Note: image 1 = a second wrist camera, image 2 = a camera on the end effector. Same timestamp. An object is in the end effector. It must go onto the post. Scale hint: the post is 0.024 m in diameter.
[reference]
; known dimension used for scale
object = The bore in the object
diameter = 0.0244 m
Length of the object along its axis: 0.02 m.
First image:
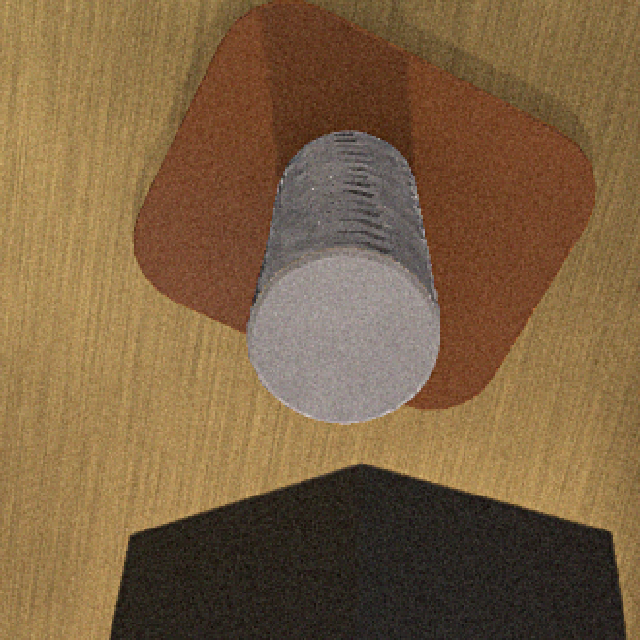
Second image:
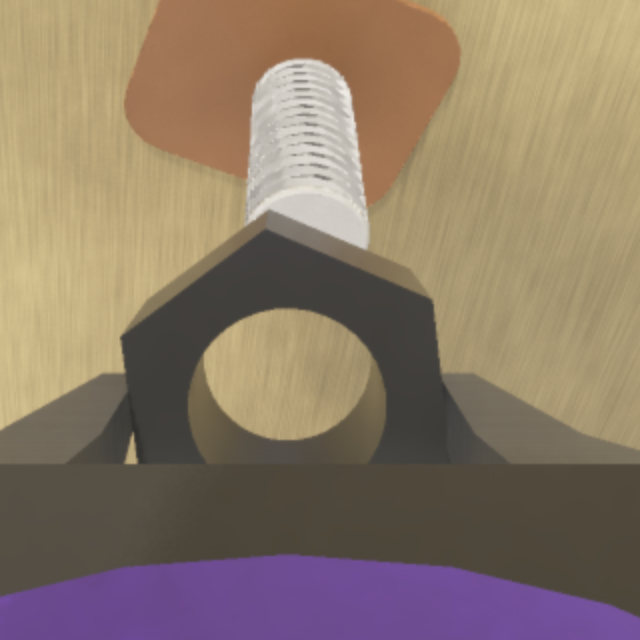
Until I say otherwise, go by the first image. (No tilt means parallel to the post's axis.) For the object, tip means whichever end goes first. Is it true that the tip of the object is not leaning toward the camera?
No

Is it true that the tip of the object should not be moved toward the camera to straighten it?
Yes

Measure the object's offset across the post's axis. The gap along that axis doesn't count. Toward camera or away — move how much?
6.0 mm toward the camera.

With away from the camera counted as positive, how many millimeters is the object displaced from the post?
6.0 mm

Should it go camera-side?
Yes.

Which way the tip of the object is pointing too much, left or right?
It points too much to the right.

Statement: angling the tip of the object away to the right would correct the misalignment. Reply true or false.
false

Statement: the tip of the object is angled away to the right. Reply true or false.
true

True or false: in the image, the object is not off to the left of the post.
True
